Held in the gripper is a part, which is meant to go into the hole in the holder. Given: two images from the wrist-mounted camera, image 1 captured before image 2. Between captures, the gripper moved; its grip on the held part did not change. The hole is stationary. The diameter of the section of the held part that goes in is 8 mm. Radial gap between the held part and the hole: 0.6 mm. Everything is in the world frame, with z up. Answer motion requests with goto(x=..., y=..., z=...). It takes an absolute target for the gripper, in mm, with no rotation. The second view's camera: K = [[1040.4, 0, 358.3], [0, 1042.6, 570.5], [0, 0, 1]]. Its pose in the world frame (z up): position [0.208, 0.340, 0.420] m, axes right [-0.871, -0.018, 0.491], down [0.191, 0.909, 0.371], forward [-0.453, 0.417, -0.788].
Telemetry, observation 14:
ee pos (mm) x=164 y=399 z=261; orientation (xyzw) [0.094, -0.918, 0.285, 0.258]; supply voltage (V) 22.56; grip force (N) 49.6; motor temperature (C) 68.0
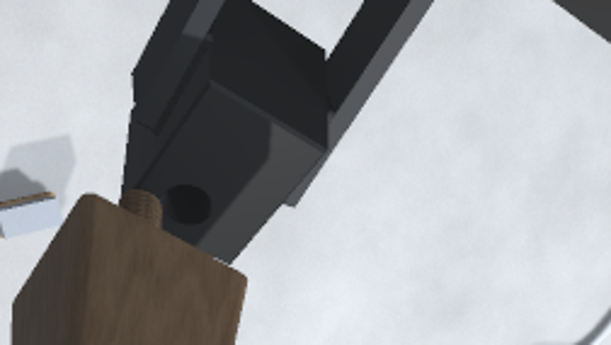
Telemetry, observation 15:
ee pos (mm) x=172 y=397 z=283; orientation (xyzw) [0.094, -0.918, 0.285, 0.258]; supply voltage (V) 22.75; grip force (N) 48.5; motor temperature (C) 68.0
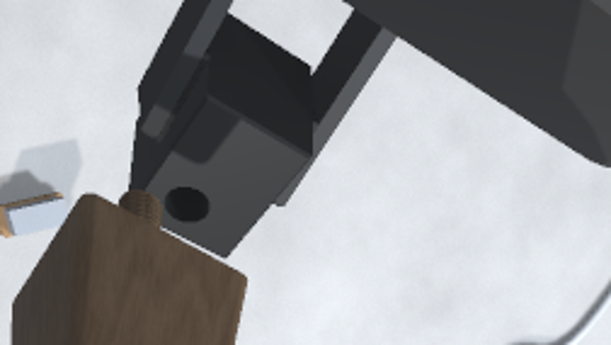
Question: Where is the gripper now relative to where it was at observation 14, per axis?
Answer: x=8 y=-2 z=22
